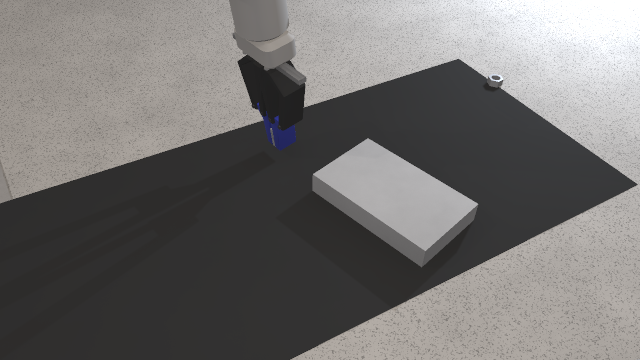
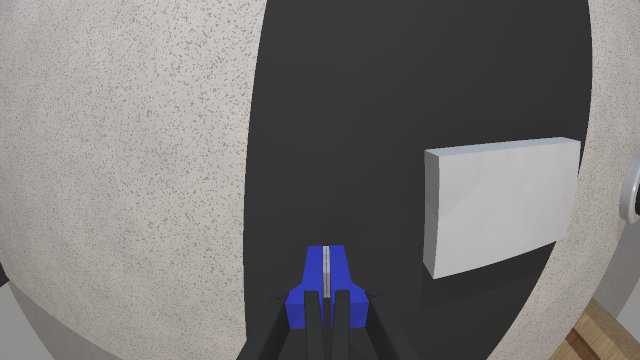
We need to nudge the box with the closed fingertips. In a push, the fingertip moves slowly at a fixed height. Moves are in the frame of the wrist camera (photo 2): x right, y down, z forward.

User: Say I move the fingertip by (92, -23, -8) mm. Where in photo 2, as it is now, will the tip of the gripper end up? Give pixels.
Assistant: (468, 219)

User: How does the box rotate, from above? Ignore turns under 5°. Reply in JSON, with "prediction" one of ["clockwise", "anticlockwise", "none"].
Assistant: {"prediction": "none"}

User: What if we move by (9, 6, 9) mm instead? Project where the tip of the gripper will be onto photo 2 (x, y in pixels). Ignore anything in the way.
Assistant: (339, 263)
